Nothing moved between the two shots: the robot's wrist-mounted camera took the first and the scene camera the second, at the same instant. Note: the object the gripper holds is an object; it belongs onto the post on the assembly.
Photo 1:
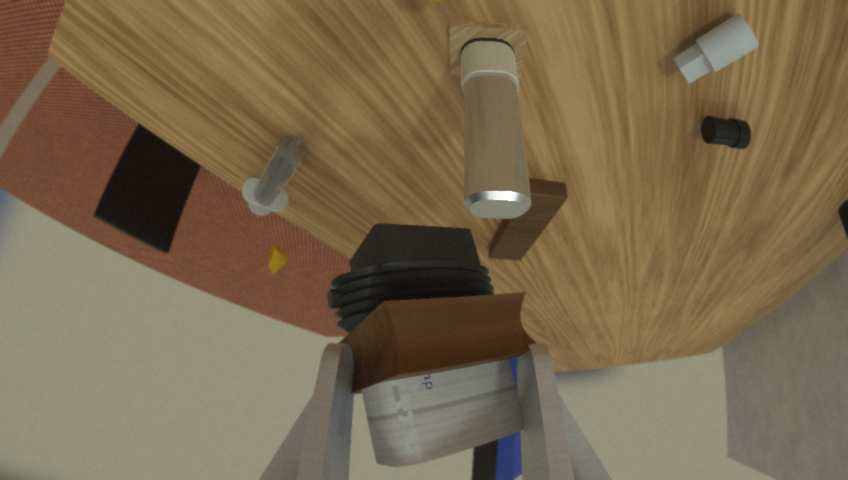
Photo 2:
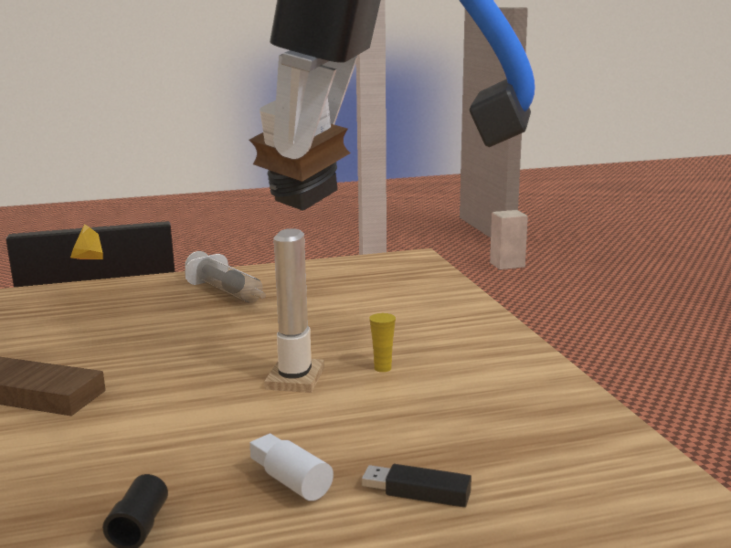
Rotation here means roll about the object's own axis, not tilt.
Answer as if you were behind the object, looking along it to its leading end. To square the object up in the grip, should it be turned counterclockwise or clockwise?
Counterclockwise
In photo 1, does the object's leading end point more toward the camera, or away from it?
Away
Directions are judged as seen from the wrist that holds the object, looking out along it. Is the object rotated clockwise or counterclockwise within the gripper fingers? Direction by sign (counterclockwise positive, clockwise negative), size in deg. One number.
-29
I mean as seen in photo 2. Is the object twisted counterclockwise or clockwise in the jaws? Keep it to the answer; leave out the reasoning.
Clockwise
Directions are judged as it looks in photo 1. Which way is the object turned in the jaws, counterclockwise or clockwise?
Clockwise
